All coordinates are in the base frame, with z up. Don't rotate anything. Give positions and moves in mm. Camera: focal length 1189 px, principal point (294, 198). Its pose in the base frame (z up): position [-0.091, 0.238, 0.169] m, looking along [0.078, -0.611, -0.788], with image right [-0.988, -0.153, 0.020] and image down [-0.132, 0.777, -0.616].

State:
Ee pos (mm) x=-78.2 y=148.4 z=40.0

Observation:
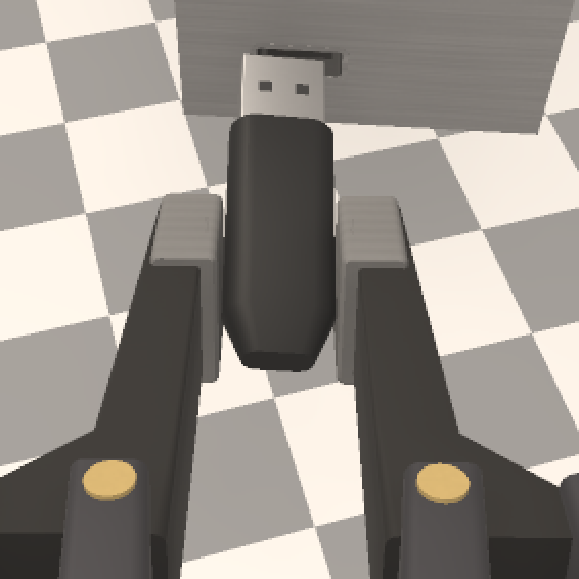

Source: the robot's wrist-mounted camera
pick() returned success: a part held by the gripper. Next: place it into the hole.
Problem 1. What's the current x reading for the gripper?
-78.2 mm
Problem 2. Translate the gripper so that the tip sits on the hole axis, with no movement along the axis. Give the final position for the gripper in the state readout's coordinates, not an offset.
x=-80.7 y=148.2 z=40.1
